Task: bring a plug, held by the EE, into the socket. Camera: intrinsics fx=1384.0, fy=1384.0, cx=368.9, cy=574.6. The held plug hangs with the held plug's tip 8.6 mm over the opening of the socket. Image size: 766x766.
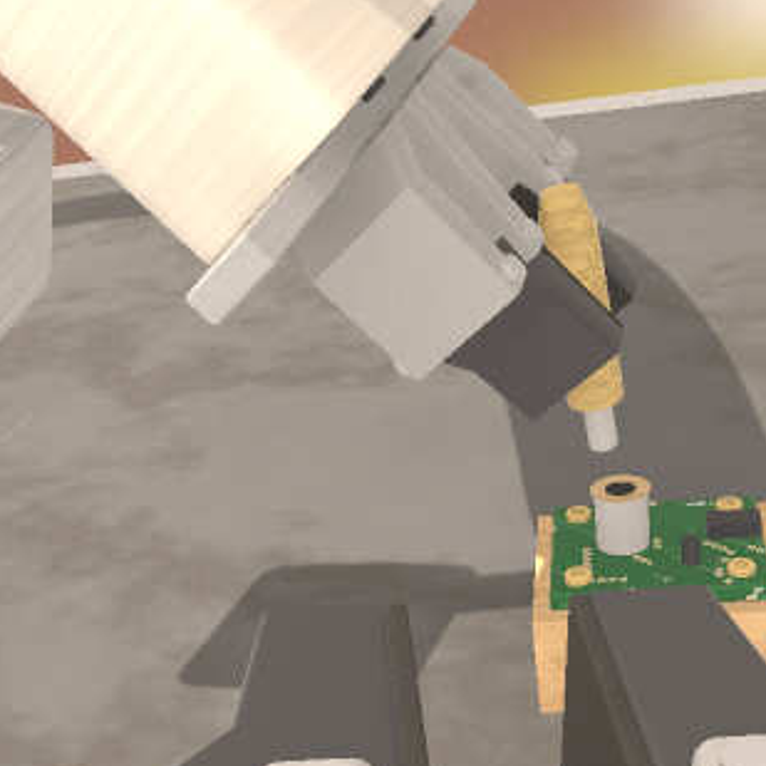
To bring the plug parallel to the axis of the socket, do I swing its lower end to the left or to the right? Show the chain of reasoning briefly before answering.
Lower end at (604, 447)
50 mm back along its center line: (561, 200)
If it were straight, that would be at (588, 189)
The difference has a component of 27.8 px to the left
At about 5.81 px/mm, that's 27.8 / 5.81 = 4.8 mm
Its upper end leans asin(4.8 / 50) = 6° that way, so its lower end points to the right
So: left
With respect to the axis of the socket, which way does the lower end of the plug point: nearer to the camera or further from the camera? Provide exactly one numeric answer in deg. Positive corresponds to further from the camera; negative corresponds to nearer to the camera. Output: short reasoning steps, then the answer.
If it were straight, the plug would be seen about 65° from end-on
It's seen about 60° from end-on
Its upper end leans 65 - 60 = 5° nearer to the camera, so its lower end points further from the camera
So: 5
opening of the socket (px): (620, 488)
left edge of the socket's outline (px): (604, 489)
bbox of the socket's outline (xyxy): [604, 481, 636, 496]
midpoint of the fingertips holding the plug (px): (586, 347)
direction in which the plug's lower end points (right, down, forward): [0.24, 0.81, 0.54]
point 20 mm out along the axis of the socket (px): (615, 393)
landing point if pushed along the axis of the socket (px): (606, 487)
